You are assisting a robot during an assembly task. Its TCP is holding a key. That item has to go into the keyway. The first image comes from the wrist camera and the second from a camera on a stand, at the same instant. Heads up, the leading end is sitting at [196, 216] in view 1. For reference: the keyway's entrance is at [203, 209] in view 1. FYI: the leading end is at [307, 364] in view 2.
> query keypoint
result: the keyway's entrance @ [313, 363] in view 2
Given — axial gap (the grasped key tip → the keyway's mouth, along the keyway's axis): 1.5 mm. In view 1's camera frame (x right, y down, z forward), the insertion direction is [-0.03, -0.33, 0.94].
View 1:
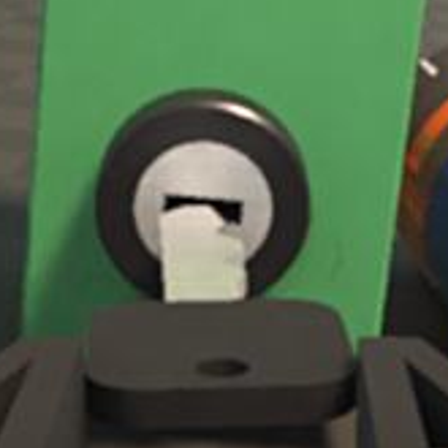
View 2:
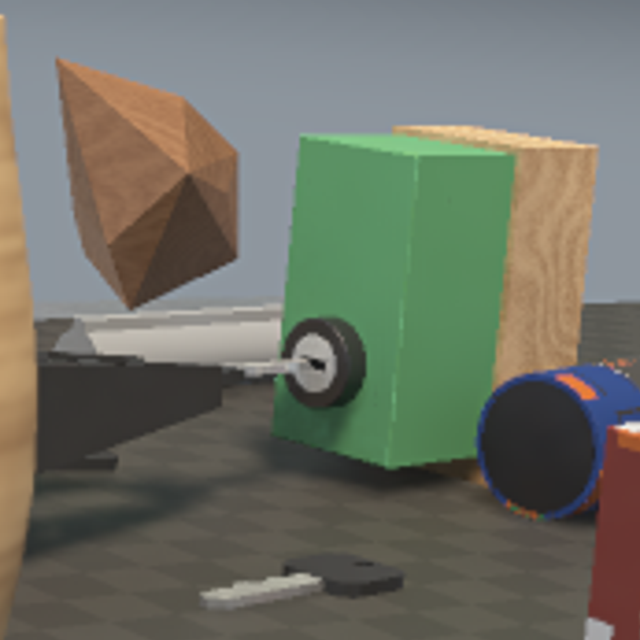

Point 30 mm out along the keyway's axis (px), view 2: [222, 371]
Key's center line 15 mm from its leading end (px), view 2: [264, 368]
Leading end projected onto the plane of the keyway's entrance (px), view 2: [311, 364]
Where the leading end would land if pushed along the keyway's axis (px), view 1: [196, 211]
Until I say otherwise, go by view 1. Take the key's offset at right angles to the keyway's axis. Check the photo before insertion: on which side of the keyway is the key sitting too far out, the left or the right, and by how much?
The left, 0.6 mm
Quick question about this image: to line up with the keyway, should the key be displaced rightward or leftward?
It should be displaced rightward.
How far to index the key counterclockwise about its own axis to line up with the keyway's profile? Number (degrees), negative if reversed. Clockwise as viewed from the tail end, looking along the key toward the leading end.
-6
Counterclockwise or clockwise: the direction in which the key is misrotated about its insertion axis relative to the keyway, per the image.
counterclockwise
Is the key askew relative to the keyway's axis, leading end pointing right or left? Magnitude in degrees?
Left, 3°
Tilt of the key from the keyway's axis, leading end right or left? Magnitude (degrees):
Left, 3°
